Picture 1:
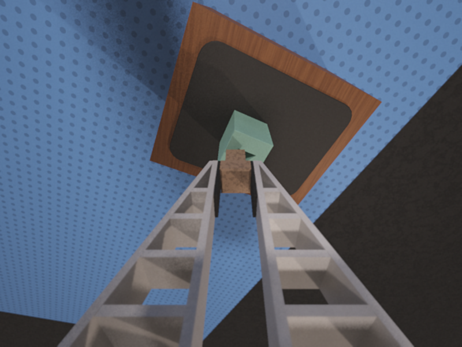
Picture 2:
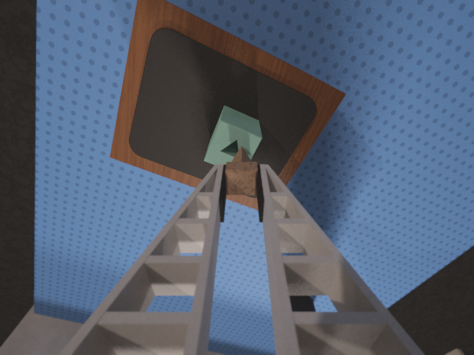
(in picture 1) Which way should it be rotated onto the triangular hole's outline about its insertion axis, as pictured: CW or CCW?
CW

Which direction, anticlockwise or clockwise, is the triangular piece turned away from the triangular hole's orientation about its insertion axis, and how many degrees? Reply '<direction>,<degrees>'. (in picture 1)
anticlockwise,24

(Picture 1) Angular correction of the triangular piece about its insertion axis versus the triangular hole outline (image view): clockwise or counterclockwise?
clockwise

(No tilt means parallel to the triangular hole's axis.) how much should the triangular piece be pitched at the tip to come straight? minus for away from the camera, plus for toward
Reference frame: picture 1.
+2°

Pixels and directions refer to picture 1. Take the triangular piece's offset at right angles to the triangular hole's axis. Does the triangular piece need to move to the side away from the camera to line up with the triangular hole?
Yes

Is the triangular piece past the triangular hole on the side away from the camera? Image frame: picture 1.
No

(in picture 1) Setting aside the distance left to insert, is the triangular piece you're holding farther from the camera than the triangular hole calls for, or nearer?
Nearer

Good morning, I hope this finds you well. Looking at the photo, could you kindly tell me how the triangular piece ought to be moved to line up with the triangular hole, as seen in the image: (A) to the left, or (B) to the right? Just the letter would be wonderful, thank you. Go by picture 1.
B

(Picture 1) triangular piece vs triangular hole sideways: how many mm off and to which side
5 mm, left

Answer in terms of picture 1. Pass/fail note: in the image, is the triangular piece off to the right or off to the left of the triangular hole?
Off to the left
